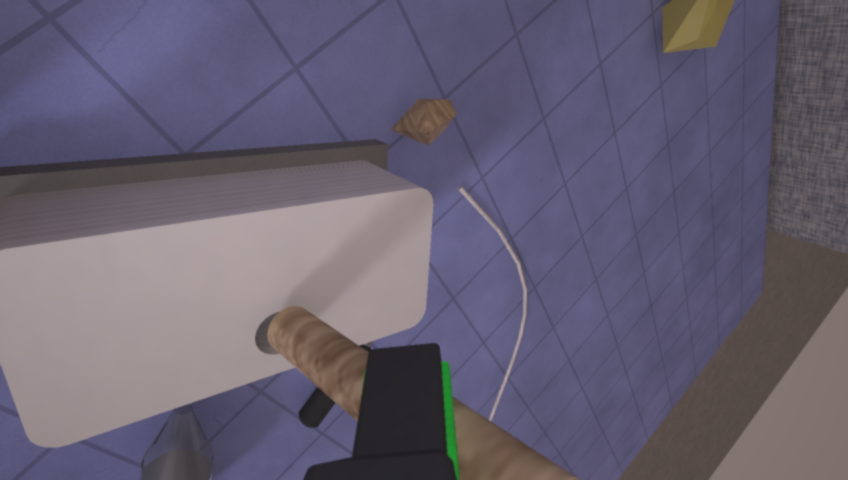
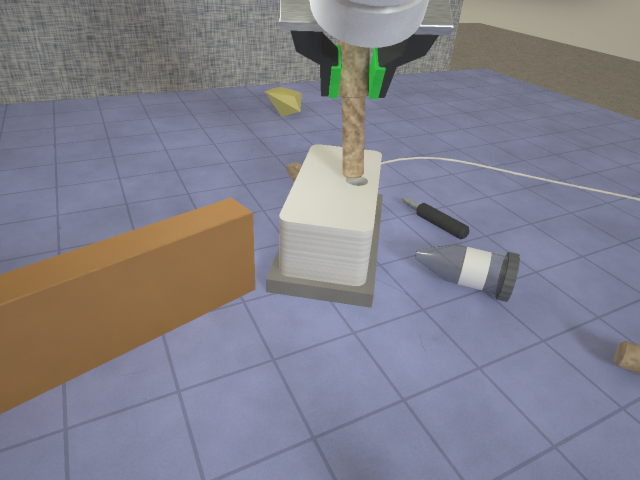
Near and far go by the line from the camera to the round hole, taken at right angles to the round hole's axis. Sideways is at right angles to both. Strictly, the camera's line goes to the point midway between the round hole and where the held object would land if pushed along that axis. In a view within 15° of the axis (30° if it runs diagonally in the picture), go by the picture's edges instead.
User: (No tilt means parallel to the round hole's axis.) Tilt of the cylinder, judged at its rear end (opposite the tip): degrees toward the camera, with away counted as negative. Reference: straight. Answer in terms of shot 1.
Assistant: 2°

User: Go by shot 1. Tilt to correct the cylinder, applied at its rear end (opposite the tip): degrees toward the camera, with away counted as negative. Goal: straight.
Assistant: -2°

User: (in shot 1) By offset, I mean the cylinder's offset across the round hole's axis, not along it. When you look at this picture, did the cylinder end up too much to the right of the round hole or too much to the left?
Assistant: right

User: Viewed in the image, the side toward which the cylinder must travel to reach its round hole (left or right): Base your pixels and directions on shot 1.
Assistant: Left

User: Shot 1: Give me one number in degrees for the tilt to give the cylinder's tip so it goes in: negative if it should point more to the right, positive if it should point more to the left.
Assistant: -9°

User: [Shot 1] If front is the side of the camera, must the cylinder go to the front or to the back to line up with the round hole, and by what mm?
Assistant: To the back, 2 mm.

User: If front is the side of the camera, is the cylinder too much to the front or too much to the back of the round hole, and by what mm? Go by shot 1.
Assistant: Too much to the front, 2 mm.

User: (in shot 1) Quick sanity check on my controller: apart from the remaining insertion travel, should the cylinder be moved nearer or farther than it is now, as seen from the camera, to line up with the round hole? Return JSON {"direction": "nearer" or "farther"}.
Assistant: {"direction": "farther"}
